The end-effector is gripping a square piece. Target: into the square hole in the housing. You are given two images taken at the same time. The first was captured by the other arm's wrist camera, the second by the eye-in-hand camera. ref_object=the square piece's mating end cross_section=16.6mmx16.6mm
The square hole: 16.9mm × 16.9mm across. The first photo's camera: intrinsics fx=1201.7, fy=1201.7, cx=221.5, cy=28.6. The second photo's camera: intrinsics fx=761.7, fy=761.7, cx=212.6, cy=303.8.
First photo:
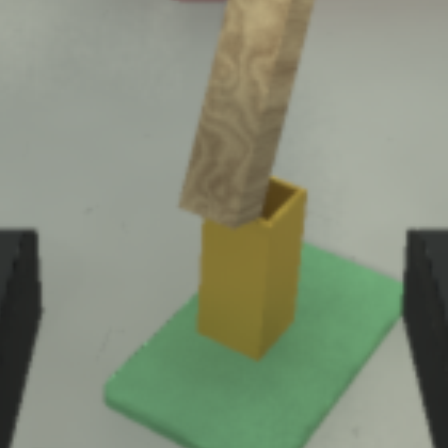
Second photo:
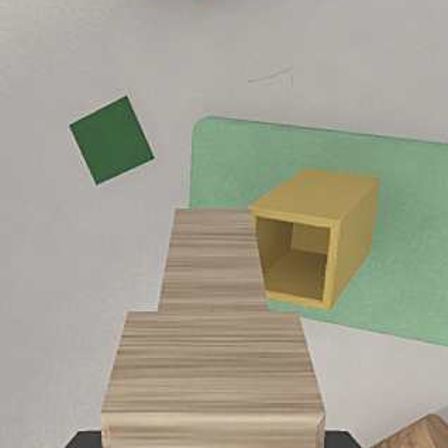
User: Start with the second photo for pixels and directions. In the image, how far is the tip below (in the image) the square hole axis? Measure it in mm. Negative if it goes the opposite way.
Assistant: -2.5

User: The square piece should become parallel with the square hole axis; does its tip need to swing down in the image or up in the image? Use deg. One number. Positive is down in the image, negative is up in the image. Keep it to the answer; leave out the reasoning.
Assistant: 1

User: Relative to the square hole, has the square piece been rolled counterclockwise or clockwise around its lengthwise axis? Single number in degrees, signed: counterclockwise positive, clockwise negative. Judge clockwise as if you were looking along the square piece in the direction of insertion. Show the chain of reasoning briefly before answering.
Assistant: Across its tip, its midline runs from (176, 244) to (250, 244)
Matched to the square hole, that would run from (176, 242) to (249, 246)
So it's rolled about 3° counterclockwise
Answer: 3

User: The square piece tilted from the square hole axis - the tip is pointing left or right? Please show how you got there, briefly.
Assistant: Tip at (213, 244)
50 mm back along its center line: (213, 335)
If it were straight, that would be at (103, 324)
The difference has a component of 101.8 px right
At about 5.52 px/mm, that's 101.8 / 5.52 = 18.4 mm
Its back end leans asin(18.4 / 50) = 22° that way, so its tip points left
Answer: left

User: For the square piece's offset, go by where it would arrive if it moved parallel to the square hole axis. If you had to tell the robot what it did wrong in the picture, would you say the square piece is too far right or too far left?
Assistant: I'd say it's too far left.

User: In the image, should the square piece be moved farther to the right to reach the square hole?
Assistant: Yes
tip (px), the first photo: (219, 212)
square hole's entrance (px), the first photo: (256, 193)
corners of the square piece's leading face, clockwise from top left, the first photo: (178, 207), (206, 196), (260, 217), (234, 229)
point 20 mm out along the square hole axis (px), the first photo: (261, 132)
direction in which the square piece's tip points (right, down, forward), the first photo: [-0.23, 0.96, 0.15]
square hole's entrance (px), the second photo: (288, 259)
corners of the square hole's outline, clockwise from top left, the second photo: (255, 216), (330, 228), (321, 301), (250, 287)
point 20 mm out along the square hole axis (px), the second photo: (260, 288)
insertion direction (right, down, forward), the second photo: [0.37, -0.34, 0.87]
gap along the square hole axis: 3.3 mm
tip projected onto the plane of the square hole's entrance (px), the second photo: (218, 240)
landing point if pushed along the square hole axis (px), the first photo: (218, 222)
